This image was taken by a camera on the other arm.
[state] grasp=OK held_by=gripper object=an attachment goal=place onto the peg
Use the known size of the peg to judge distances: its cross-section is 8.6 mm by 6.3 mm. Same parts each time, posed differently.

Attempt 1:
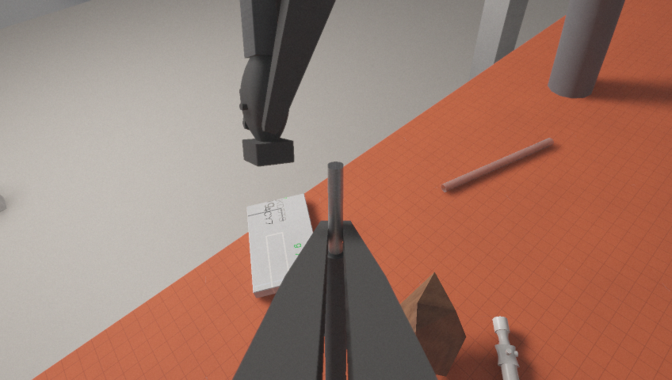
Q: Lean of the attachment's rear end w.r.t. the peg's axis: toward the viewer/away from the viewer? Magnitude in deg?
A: away, 10°

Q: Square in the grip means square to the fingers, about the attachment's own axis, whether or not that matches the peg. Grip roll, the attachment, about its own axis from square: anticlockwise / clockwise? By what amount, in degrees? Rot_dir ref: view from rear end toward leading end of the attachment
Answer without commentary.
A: anticlockwise, 3°

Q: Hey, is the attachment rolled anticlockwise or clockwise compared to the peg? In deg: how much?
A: anticlockwise, 32°

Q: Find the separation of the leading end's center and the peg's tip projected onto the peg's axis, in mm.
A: 2.0 mm

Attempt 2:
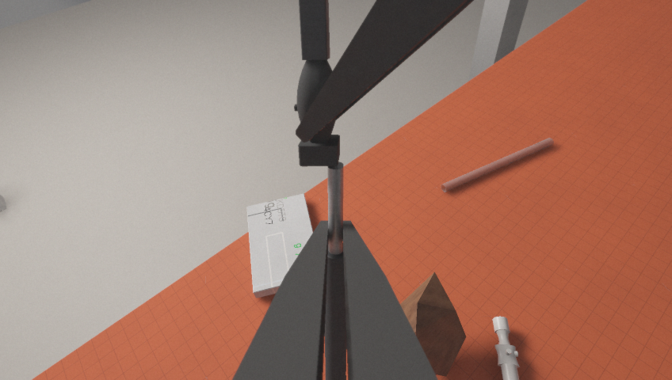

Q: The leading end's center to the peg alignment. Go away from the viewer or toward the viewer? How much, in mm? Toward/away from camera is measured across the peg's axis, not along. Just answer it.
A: toward, 4.8 mm

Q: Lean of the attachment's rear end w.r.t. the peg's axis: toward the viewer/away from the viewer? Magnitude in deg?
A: away, 3°

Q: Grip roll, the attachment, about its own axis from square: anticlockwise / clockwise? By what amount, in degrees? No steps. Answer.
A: anticlockwise, 14°

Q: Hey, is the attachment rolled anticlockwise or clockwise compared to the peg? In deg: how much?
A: clockwise, 4°

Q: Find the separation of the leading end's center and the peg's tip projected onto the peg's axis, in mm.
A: 0.7 mm

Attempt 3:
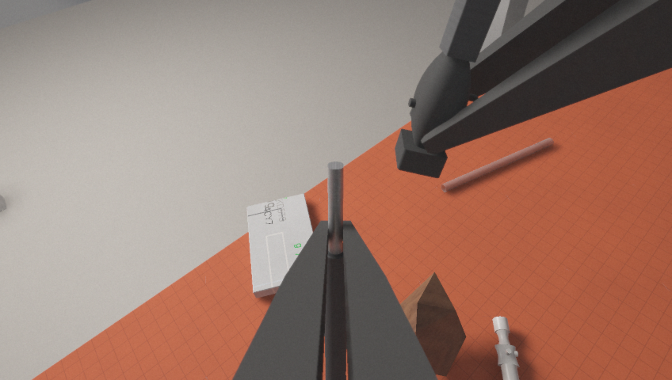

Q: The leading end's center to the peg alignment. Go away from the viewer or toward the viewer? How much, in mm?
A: away, 6.9 mm

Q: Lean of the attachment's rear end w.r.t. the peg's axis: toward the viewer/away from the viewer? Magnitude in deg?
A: toward, 7°

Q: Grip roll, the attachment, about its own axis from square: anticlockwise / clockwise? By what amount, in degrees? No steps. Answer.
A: clockwise, 4°

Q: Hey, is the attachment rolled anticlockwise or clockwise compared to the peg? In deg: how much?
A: clockwise, 4°

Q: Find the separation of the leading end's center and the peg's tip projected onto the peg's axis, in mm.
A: 5.0 mm

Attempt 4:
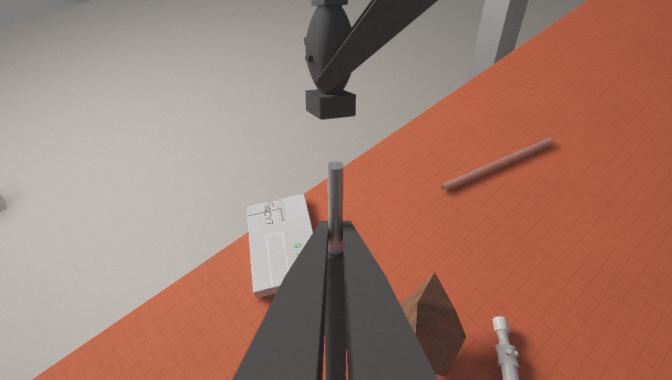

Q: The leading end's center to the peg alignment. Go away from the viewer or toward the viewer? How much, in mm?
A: toward, 10.7 mm

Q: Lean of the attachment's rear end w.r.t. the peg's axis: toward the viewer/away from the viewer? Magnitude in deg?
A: 0°

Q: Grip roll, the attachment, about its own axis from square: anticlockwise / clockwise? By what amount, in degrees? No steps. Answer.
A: anticlockwise, 24°

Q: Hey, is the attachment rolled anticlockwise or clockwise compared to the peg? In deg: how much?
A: anticlockwise, 24°

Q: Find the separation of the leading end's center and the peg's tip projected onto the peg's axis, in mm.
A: 18.1 mm

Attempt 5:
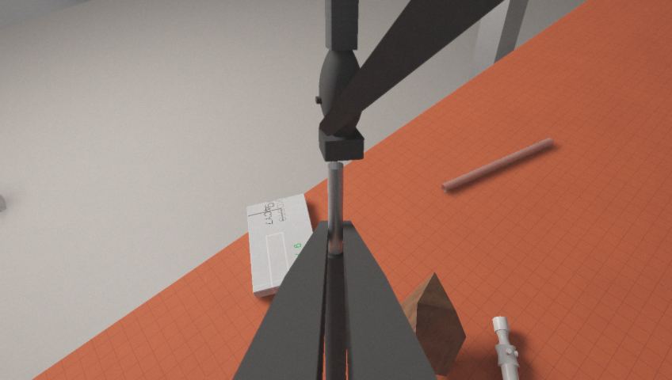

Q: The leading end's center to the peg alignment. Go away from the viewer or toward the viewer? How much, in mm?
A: toward, 2.0 mm

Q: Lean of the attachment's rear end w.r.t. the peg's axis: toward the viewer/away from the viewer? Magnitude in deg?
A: toward, 2°

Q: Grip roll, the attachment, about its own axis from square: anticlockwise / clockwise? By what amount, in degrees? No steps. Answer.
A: anticlockwise, 25°

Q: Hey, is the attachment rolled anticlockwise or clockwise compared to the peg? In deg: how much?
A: anticlockwise, 10°

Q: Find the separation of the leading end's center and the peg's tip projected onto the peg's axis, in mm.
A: 4.6 mm

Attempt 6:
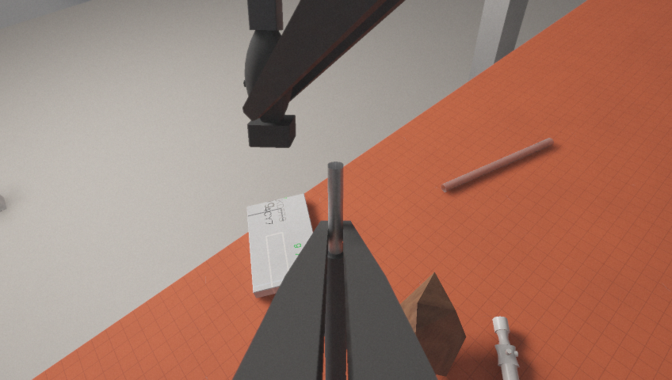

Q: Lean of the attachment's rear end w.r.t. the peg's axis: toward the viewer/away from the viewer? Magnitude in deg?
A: 0°

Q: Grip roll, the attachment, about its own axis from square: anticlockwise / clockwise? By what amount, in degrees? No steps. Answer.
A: anticlockwise, 14°

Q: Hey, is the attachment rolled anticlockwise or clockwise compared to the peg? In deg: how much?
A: clockwise, 2°

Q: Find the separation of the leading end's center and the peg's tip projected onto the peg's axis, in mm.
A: 10.3 mm

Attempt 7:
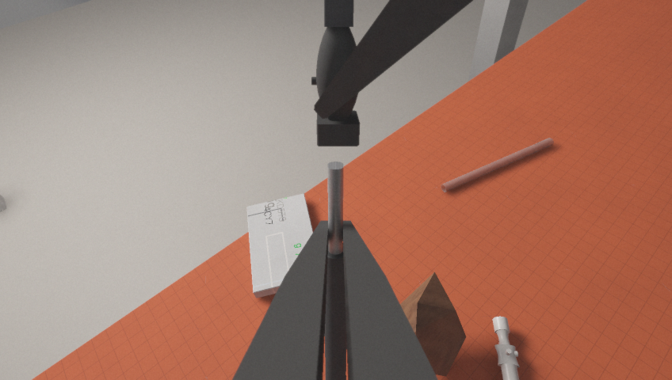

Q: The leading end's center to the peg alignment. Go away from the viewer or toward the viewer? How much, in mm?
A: away, 2.3 mm

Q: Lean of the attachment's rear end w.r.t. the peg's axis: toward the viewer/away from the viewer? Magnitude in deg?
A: toward, 3°

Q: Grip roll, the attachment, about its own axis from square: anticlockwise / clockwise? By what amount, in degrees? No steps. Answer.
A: anticlockwise, 17°

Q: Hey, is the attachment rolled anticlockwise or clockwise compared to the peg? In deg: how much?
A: anticlockwise, 2°

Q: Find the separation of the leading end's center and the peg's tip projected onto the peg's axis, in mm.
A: 11.7 mm

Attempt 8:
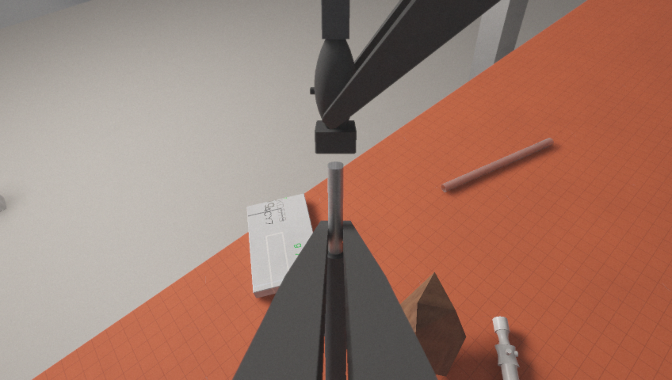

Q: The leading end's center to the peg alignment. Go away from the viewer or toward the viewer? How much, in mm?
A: 0.0 mm

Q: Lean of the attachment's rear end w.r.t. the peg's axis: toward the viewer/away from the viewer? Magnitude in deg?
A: 0°

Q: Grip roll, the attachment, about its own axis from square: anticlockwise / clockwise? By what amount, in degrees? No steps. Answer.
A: 0°

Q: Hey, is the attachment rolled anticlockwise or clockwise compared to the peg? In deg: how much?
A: 0°

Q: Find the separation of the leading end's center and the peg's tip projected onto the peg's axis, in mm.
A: 7.7 mm
